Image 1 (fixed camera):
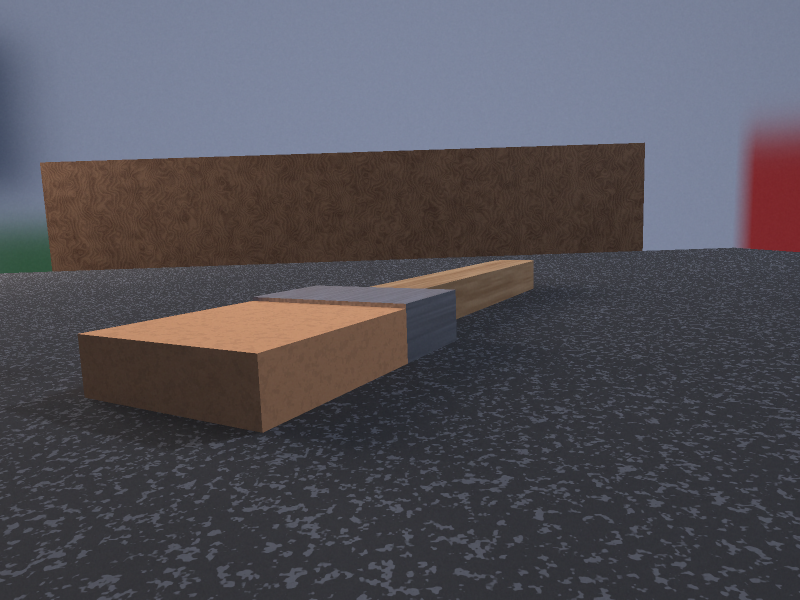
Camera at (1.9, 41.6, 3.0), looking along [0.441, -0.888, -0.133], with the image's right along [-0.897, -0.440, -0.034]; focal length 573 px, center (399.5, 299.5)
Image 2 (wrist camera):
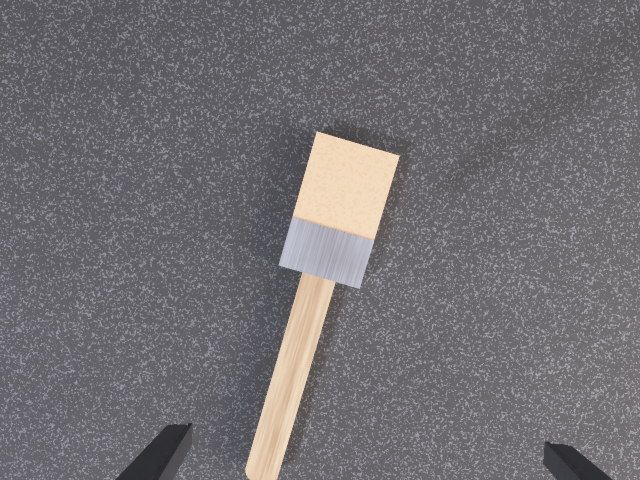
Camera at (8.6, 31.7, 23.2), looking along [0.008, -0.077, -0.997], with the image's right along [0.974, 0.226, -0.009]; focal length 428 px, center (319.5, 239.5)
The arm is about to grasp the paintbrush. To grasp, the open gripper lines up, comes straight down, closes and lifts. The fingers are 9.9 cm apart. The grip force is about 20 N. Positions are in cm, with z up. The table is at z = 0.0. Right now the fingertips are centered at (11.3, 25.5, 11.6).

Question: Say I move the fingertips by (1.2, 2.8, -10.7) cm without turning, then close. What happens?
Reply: It's held firmly, and lifts cleanly.
